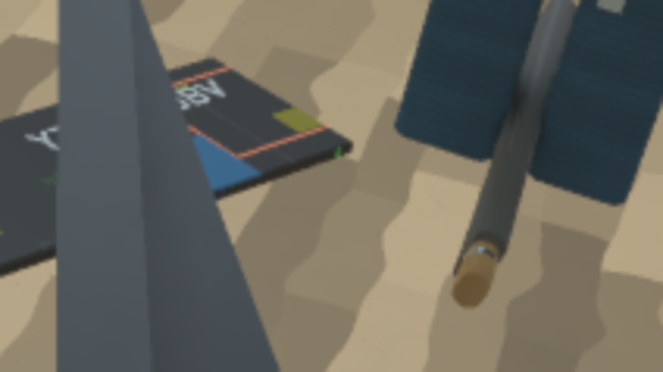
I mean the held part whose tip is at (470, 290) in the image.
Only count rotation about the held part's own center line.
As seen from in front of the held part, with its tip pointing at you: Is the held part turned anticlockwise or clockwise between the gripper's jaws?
clockwise
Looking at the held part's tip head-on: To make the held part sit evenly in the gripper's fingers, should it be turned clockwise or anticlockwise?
anticlockwise
